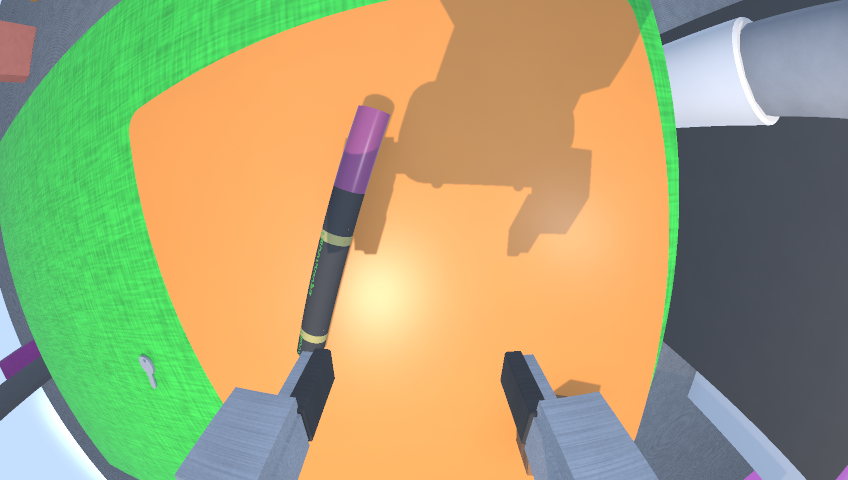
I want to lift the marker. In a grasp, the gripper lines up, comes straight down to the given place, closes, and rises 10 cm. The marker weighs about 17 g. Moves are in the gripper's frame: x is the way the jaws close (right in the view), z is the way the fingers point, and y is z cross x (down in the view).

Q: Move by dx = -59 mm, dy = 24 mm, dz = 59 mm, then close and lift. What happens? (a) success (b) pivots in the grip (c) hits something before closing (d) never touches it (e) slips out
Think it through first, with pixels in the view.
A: Open fingertips: (268, 330) and (369, 338)
Their height above the table: 6 mm
Way in: clear.
The fingers overlap it by 10 mm from their tips.
Width at the pads: 19 mm
Once gripped, the pads press on it head-on.
Weight: about 17 g
Center of mass: (334, 244), 58 mm horizontally from the middle of where it's gripped
The pads can hold that.
Answer: a
